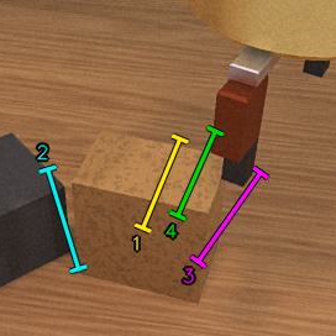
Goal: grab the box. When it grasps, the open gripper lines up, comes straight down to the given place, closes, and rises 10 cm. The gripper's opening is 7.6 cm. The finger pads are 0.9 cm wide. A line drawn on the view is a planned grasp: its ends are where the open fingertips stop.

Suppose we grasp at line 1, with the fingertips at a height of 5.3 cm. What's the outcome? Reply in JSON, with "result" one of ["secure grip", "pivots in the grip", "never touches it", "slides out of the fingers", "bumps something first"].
{"result": "secure grip"}
